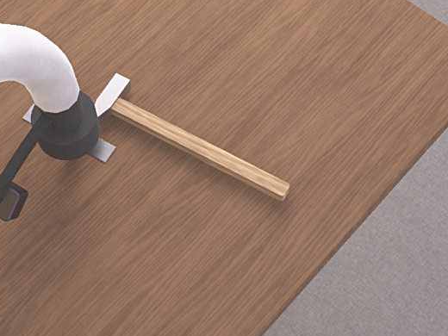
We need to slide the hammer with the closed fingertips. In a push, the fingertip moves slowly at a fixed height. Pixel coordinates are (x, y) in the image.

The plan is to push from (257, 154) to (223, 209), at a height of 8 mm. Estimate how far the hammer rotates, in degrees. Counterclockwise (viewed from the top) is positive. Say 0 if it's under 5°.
-22
